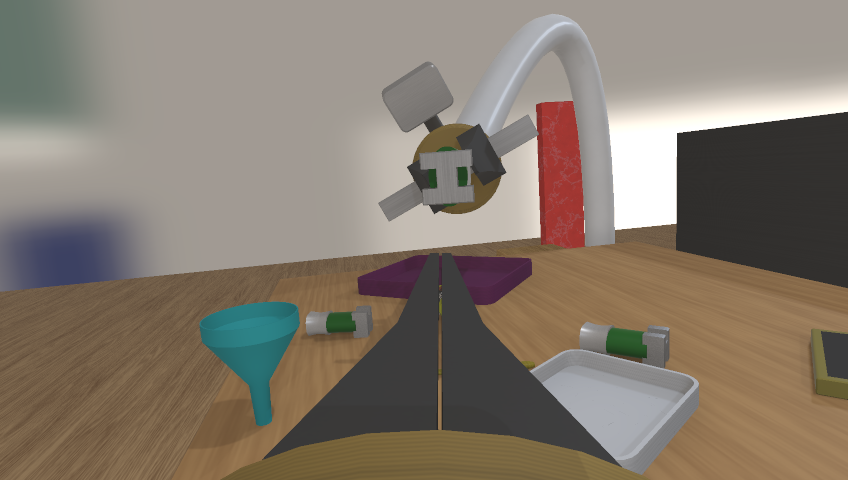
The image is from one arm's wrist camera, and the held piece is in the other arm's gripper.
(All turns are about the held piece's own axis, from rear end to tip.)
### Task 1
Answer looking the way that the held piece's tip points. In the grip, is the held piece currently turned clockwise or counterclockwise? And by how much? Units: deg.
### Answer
26.2 degrees counterclockwise
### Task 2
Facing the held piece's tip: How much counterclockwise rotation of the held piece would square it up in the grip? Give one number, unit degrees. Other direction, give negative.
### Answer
26.2
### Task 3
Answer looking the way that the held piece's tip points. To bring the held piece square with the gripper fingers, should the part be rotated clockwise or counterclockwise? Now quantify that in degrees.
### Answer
26.2 degrees clockwise
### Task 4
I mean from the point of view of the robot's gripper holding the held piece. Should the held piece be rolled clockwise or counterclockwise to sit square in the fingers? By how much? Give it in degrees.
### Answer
26.2 degrees clockwise
